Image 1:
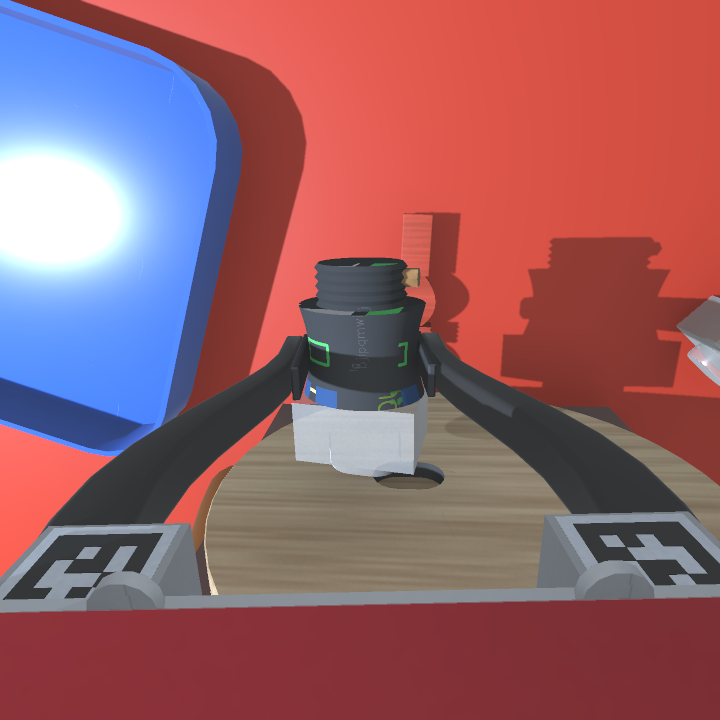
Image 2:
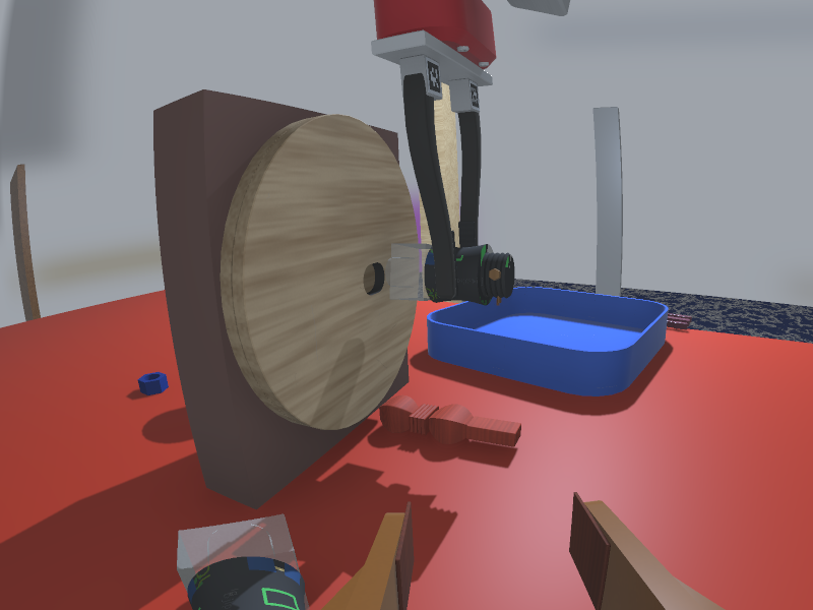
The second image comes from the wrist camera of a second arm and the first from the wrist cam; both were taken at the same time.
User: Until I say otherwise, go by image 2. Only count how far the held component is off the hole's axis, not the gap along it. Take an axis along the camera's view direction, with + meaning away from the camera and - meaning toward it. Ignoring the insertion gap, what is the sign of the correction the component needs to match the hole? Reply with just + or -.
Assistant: -
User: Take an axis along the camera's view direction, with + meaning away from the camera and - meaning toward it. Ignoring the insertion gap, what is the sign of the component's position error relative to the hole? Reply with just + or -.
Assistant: +
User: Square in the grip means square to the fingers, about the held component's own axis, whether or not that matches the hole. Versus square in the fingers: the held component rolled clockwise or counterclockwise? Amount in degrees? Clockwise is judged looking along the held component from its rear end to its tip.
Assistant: 15° clockwise
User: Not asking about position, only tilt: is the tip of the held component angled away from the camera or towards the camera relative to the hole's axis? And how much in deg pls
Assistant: 0°
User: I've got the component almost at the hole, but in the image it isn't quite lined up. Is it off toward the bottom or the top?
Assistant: top
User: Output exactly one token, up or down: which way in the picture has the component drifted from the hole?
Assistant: up
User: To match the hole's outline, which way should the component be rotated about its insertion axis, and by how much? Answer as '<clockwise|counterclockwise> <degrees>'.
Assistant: counterclockwise 10
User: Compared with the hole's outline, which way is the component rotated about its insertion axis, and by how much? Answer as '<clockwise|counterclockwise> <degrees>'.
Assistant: clockwise 10
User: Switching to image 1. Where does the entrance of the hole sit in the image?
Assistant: (408, 474)
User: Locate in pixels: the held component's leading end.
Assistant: (365, 462)
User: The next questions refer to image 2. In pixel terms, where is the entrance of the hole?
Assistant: (374, 278)
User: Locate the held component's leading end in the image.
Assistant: (394, 272)
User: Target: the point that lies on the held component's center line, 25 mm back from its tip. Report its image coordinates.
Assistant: (439, 273)
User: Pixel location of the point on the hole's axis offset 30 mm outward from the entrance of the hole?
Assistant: (430, 280)
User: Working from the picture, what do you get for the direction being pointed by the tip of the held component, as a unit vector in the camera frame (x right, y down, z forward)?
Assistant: [-0.91, -0.05, 0.42]
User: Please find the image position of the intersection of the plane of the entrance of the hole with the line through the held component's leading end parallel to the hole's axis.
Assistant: (386, 271)
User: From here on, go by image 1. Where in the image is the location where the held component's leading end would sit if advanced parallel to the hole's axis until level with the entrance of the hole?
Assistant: (365, 476)
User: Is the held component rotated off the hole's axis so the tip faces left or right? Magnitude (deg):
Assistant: 0°
